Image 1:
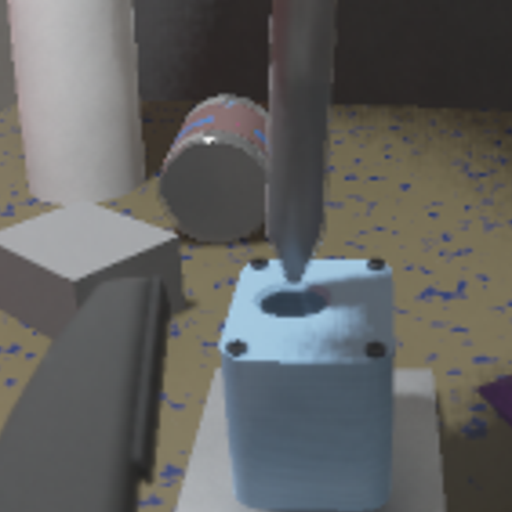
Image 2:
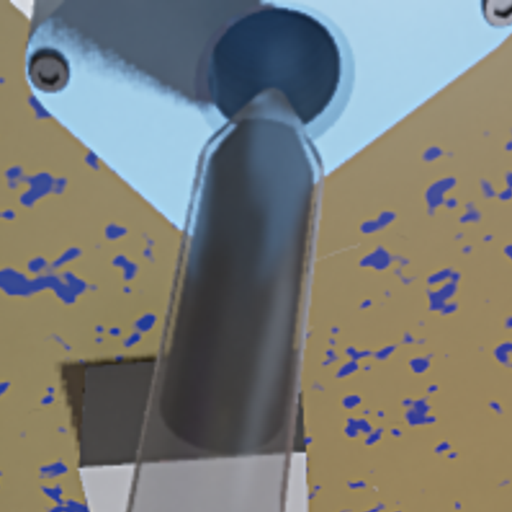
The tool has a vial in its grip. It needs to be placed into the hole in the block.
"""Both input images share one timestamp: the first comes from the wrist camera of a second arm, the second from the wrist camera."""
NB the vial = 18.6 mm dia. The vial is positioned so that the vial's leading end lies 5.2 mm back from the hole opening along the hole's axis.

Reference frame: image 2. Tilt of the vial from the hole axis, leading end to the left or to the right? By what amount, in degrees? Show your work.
Leading end at [271, 102]
50 mm back along its center line: [232, 343]
If it were straight, that would be at [286, 329]
The difference has a component of 55.0 px to the left
At about 7.79 px/mm, that's 55.0 / 7.79 = 7.1 mm
Its tail end leans asin(7.1 / 50) = 8° that way, so its leading end points to the right
So: Right, 8°

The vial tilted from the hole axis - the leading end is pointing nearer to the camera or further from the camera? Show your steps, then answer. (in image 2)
If it were straight, the vial would be seen about 32° from end-on
It's seen about 35° from end-on
Its tail end leans 35 - 32 = 3° further from the camera, so its leading end points nearer to the camera
So: Nearer

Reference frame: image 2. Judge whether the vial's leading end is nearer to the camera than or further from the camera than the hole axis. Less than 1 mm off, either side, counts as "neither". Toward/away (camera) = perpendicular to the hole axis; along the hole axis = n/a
neither
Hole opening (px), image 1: [293, 298]
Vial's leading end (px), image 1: [293, 283]
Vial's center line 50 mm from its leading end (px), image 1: [299, 122]
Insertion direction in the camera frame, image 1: [0.01, 0.91, 0.42]
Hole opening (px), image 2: [274, 81]
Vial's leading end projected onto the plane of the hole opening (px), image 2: [270, 82]
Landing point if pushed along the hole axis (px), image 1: [294, 298]
